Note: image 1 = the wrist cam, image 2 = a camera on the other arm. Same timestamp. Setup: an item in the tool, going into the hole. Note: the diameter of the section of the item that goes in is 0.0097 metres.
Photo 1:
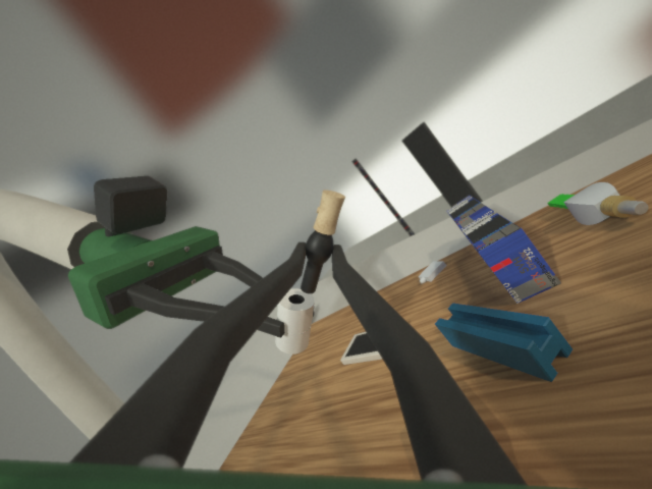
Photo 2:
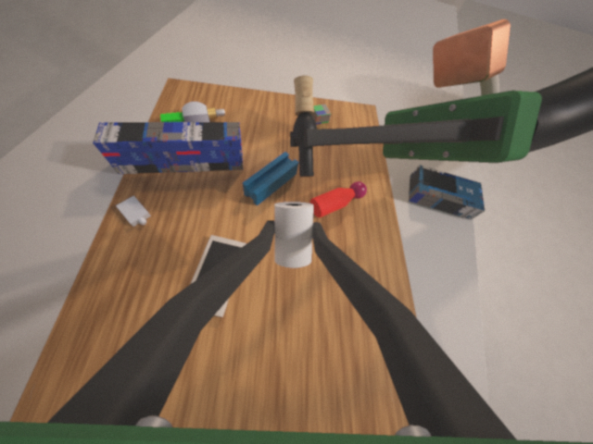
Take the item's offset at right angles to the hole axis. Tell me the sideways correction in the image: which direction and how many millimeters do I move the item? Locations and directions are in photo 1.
Left, 6.6 mm
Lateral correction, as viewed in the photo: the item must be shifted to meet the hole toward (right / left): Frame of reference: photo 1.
Left
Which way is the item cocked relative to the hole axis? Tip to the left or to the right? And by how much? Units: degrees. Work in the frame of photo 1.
left, 7°
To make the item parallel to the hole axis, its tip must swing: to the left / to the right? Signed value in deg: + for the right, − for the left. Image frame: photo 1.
7
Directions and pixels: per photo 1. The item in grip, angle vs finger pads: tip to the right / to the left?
left
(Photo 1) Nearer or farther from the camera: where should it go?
farther
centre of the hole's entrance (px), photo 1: [296, 299]
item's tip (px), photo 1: [307, 289]
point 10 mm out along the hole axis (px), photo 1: [297, 286]
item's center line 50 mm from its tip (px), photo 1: [328, 214]
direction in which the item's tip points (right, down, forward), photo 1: [-0.25, 0.88, 0.40]
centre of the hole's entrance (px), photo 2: [293, 204]
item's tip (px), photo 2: [306, 176]
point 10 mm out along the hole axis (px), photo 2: [294, 189]
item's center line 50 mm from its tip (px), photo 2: [304, 98]
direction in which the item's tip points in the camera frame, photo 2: [0.04, 0.99, 0.12]
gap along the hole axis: 17.5 mm
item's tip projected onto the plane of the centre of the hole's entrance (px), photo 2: [306, 202]
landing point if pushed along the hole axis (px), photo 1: [305, 312]
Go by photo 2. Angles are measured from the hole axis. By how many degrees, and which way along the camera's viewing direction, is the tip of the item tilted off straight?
6° toward the camera
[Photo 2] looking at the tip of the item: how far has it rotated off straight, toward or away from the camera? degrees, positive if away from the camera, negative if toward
-6°
